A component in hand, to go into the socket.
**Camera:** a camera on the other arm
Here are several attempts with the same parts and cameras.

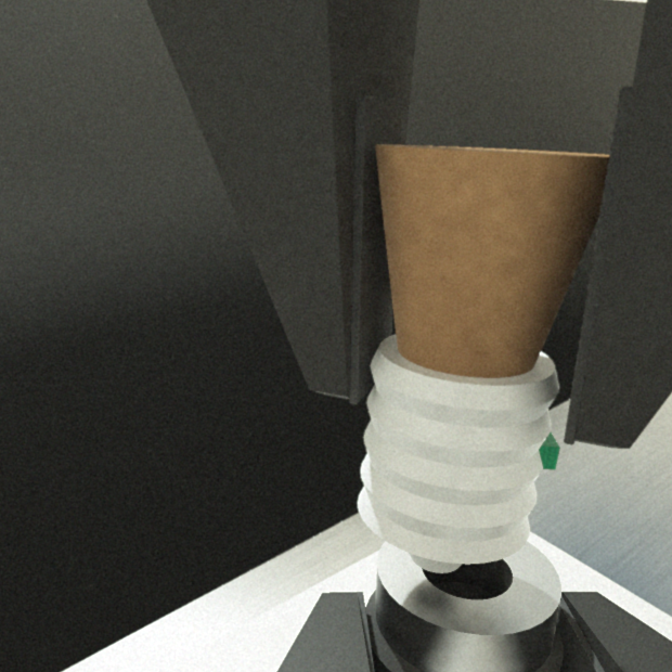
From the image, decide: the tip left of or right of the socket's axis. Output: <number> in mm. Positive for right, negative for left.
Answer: -4.1
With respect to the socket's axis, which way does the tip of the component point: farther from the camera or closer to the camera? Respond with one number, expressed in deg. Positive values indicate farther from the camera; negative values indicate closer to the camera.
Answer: -2
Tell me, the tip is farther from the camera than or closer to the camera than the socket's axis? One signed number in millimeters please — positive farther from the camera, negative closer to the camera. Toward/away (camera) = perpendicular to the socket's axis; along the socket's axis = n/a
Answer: -2.7
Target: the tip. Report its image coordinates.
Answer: (435,557)
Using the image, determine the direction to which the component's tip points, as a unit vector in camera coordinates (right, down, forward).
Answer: [-0.04, 0.93, 0.36]

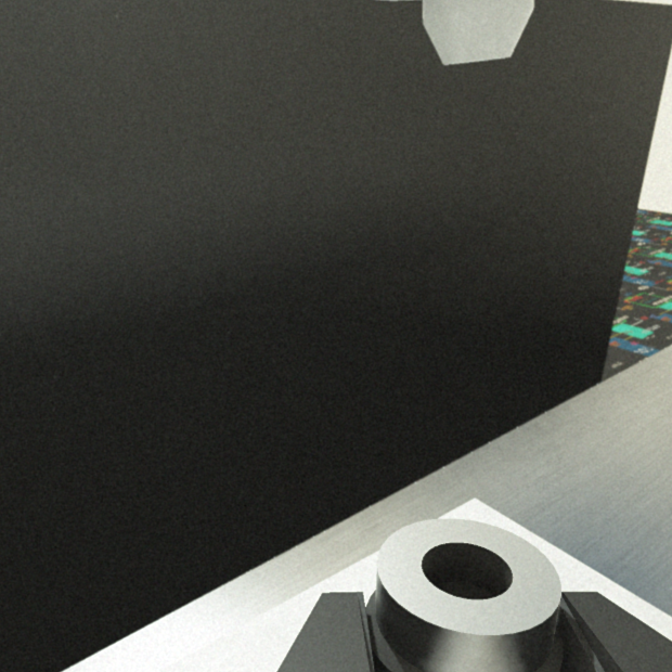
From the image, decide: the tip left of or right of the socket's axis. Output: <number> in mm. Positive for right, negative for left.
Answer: -4.3
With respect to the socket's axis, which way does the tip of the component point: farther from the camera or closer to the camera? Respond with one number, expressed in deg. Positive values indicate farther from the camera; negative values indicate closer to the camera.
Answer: +3
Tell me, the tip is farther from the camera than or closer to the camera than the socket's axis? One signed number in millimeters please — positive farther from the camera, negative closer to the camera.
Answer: +0.8
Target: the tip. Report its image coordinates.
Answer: (476,60)
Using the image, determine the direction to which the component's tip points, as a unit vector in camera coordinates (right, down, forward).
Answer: [0.10, 0.91, 0.40]

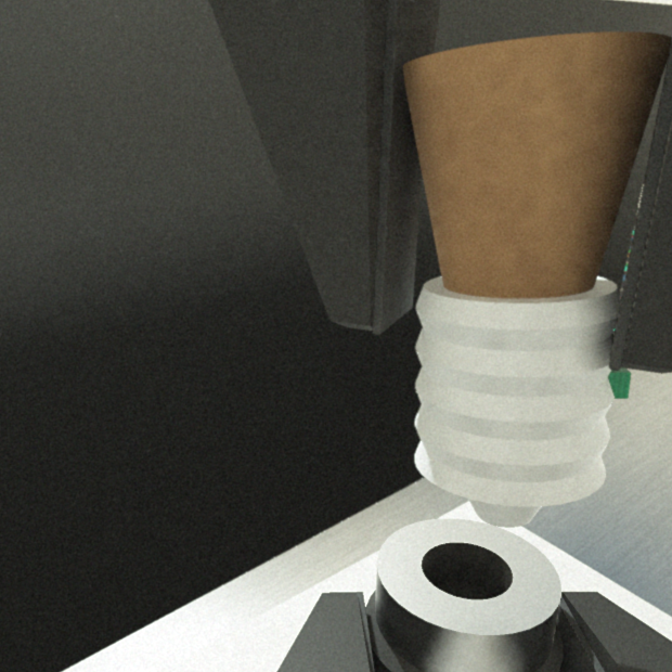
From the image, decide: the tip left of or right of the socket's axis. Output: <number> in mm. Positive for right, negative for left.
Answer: +3.7
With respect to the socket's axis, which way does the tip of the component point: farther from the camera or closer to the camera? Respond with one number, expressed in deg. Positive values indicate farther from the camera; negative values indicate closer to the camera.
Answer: -3
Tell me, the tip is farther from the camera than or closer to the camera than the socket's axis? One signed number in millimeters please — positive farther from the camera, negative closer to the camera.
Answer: -3.2
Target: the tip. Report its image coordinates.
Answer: (503,513)
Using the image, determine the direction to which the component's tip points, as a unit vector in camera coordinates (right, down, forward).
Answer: [0.05, 0.95, 0.31]

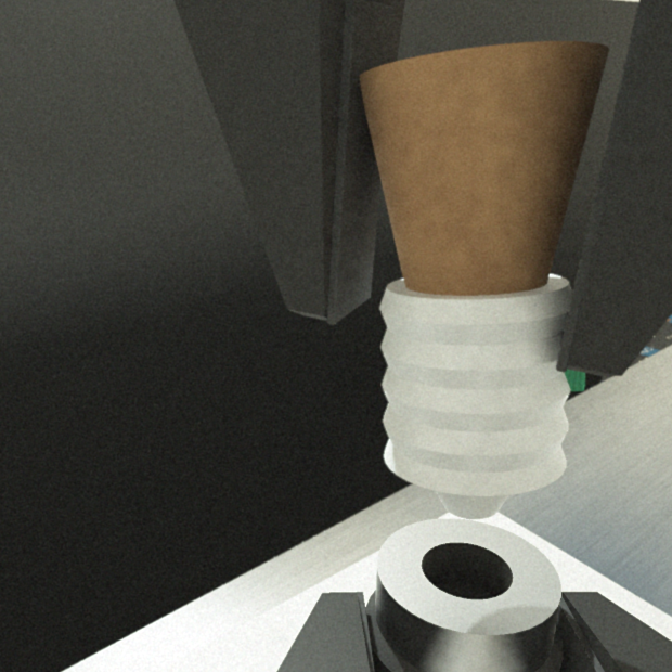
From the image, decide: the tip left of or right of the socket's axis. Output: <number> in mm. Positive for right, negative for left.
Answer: -0.2
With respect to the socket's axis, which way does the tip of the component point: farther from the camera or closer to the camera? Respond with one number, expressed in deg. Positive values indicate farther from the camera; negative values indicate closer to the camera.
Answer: -3
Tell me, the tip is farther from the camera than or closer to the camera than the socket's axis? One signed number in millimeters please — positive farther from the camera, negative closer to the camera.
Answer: -2.1
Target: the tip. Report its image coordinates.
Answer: (471,506)
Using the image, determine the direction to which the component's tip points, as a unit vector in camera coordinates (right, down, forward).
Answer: [0.07, 0.95, 0.29]

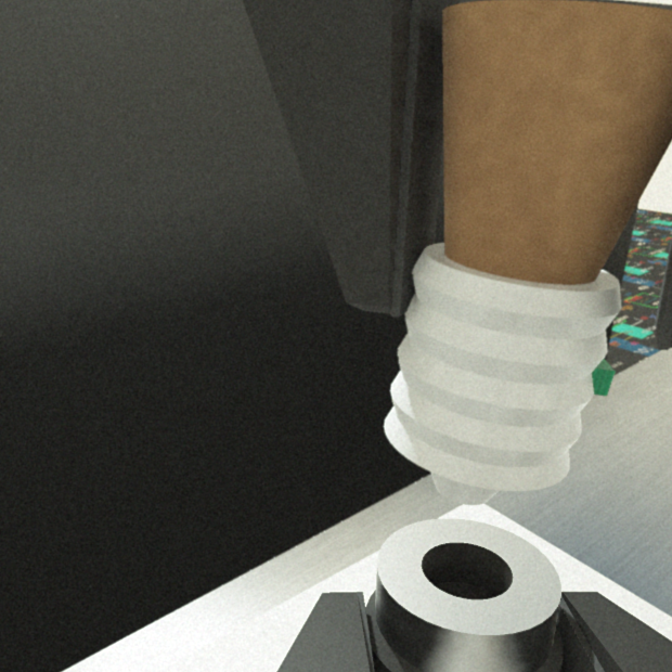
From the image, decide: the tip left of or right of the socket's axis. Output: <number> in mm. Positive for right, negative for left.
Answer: -1.5
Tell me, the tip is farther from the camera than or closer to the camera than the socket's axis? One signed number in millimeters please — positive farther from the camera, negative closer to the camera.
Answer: -3.7
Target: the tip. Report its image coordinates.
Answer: (462,489)
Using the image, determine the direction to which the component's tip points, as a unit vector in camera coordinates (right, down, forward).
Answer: [-0.10, 0.91, 0.40]

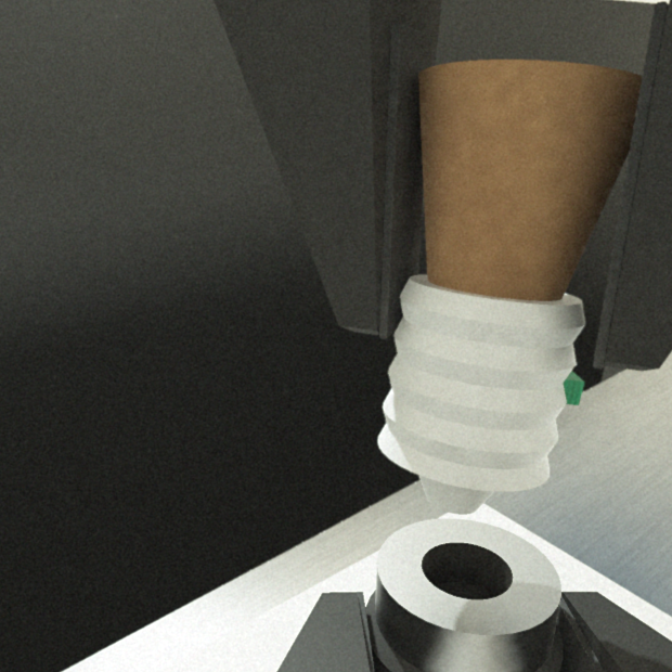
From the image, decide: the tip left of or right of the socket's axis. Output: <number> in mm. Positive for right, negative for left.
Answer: -2.7
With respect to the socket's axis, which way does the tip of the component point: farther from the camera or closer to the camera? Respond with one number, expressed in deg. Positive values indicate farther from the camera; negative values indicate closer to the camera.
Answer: -7
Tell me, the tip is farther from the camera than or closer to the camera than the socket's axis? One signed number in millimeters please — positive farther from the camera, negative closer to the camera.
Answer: +0.2
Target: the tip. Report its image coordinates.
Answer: (452,502)
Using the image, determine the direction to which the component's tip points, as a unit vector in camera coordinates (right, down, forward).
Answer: [-0.10, 0.95, 0.29]

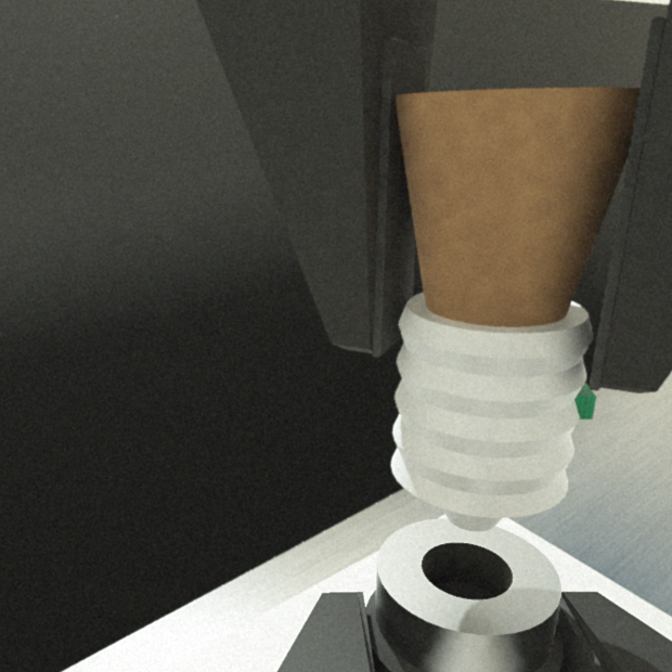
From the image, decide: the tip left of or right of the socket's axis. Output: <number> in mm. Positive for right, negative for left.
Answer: 0.0
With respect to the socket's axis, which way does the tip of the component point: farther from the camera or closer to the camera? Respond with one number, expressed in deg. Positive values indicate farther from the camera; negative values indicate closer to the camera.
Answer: 0
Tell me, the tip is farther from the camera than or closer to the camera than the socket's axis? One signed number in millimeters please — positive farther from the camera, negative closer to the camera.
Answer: 0.0
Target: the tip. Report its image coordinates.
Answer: (471,516)
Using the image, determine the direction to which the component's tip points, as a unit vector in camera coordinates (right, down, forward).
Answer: [0.01, 0.93, 0.37]

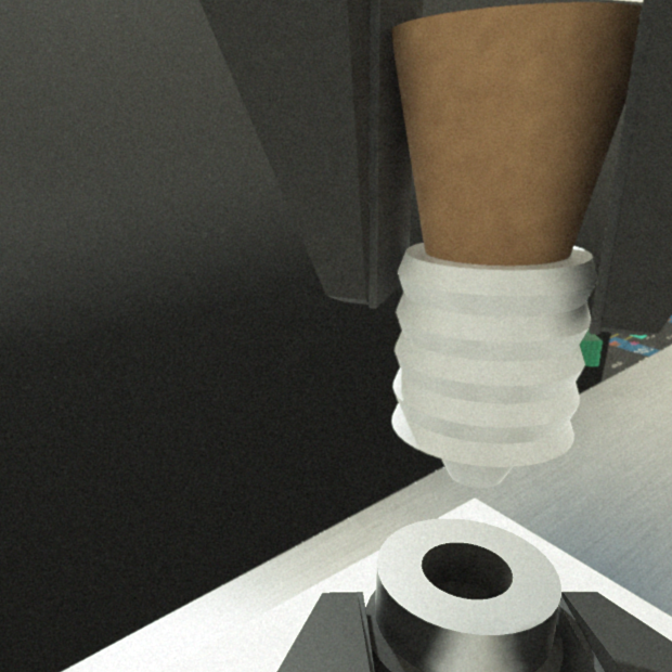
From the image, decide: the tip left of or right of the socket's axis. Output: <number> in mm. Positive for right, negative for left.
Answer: -0.1
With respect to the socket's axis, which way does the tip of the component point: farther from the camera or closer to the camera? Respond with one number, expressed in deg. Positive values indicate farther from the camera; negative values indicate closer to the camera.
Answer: 0
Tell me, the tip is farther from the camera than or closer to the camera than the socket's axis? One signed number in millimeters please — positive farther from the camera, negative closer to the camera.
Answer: +0.2
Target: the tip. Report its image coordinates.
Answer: (475,474)
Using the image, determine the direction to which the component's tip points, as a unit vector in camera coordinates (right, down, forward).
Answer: [0.02, 0.93, 0.36]
